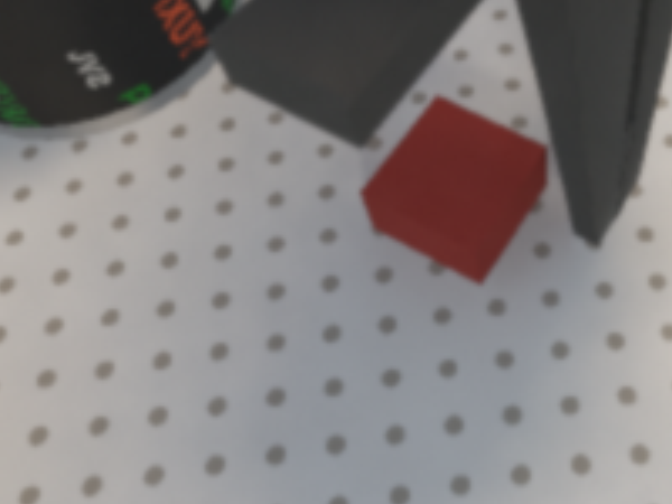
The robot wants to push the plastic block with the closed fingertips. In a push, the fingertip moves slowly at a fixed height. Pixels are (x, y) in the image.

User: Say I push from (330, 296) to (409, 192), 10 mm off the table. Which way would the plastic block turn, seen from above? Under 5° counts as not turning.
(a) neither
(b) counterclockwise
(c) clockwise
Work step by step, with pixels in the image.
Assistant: In the image, it goes mostly up.
The center of mass is at (458, 188). Projected to the push's height, it's at (457, 180).
The push's line passes left of the center of mass.
Pushing up, left of the center of mass, turns it clockwise.
Answer: c
